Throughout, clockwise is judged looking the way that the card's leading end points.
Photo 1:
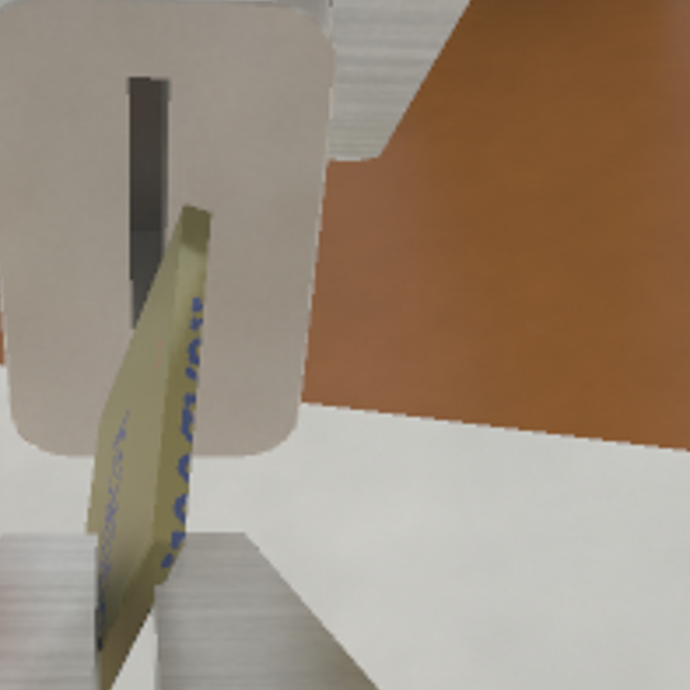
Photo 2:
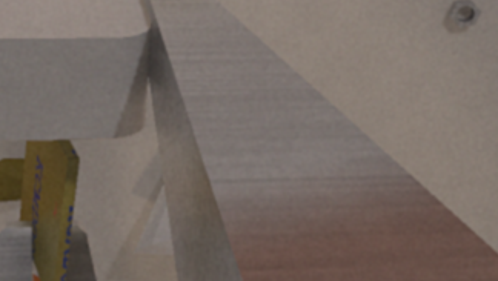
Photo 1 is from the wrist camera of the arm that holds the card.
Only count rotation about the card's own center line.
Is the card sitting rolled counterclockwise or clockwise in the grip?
Clockwise
